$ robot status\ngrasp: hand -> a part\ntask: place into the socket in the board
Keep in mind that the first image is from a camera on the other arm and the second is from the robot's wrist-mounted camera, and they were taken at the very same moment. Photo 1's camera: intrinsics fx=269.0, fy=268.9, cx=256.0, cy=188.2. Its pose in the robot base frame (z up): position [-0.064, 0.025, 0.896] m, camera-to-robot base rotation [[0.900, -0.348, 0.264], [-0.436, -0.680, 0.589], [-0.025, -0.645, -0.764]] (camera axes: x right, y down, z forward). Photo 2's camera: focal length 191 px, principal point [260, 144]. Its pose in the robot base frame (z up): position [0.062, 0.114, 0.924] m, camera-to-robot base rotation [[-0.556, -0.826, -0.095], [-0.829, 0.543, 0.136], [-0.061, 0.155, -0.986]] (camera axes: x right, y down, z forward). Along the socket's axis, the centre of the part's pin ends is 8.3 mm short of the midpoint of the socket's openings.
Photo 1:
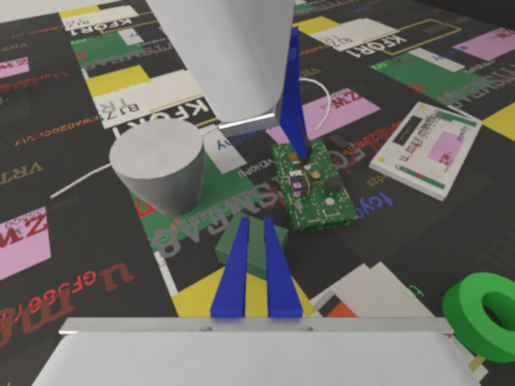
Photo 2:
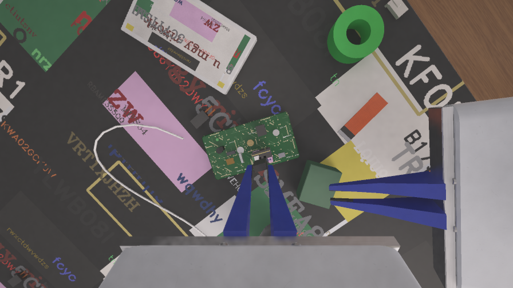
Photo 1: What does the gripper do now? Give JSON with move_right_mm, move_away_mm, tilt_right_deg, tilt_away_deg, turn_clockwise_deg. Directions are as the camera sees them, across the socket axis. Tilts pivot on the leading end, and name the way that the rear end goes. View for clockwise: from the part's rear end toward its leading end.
{"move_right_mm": -0.1, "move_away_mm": -0.4, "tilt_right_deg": 0, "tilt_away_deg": 0, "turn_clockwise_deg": 0}
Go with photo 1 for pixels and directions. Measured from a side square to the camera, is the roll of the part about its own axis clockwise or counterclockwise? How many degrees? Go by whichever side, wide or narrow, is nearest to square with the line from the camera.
Can't tell exactly from this view: probably between 0° and 41° counterclockwise. A closer look or another angle would help.
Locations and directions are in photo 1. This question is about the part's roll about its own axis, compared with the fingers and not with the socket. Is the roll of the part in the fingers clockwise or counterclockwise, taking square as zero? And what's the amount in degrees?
Can't tell exactly from this view: somewhere between 11° counterclockwise and 48° counterclockwise. A closer look or another angle would help.
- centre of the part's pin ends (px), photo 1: [301, 170]
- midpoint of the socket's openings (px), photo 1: [300, 177]
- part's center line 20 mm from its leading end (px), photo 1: [304, 151]
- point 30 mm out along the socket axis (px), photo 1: [304, 150]
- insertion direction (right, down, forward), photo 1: [0.03, 0.65, 0.76]
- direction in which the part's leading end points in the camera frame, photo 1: [0.03, 0.64, 0.76]
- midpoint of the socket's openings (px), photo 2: [262, 157]
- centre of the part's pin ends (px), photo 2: [261, 159]
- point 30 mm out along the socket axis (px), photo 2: [260, 165]
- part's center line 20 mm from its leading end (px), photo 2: [260, 164]
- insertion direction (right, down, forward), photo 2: [0.06, -0.15, 0.99]
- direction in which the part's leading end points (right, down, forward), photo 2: [0.06, -0.16, 0.99]
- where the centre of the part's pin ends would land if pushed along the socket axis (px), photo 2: [262, 157]
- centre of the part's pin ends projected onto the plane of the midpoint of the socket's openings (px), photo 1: [300, 177]
